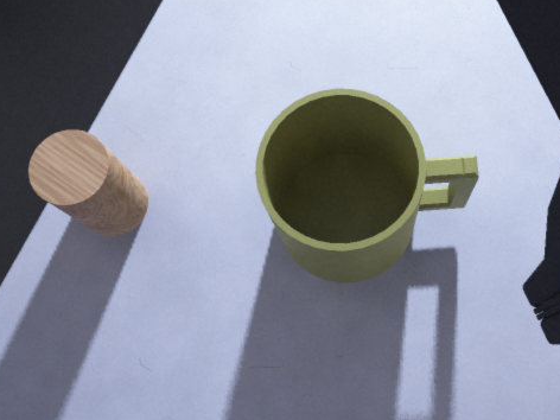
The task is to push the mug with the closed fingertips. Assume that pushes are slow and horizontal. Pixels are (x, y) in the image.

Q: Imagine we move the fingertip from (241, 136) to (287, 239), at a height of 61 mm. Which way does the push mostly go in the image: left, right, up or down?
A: down

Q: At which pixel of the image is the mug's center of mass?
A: (355, 196)

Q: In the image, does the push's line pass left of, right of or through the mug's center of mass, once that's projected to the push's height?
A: Left of it

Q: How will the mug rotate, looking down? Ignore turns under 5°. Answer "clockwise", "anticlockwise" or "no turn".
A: anticlockwise
